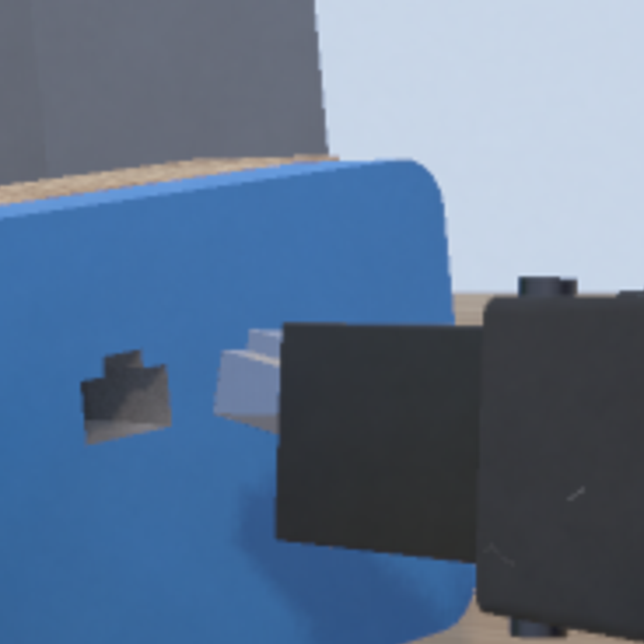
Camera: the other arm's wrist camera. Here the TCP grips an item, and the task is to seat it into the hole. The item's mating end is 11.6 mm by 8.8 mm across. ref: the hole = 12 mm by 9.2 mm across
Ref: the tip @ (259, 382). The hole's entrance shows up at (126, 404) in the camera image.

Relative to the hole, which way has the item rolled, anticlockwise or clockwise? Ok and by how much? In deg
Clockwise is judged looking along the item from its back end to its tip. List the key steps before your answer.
Across its tip, its midline runs from (253, 424) to (265, 340)
Matched to the hole, that would run from (258, 423) to (259, 340)
So it's rolled about 10° clockwise
Final answer: Clockwise, 10°
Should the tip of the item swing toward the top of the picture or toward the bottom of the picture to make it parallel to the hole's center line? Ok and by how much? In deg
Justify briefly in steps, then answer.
Tip at (259, 382)
10 mm back along its center line: (322, 401)
If it were straight, that would be at (324, 386)
The difference has a component of 15.2 px toward the bottom of the picture
At about 9.98 px/mm, that's 15.2 / 9.98 = 1.5 mm
Its back end leans asin(1.5 / 10) = 9° that way, so its tip points toward the top of the picture
Final answer: Down, 9°
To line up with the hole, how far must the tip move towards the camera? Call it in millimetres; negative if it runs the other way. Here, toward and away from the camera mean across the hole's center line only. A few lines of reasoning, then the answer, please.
Tip at (259, 382), hole at (126, 404)
Gap along the axis ≈ 22.3 mm
Pushed straight in, it lands at (125, 374)
Its miss has a component of 3.5 px nearer to the camera
Scale that way ≈ 7.19 px/mm
Offset = 3.5 / 7.19 = 0.5 mm
Final answer: -0.5
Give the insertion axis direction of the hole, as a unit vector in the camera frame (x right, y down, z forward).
[-0.69, 0.02, 0.72]
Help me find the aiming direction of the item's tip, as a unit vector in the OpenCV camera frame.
[-0.68, -0.13, 0.72]
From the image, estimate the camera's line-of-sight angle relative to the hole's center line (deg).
38°
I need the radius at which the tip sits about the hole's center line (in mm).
3.3 mm
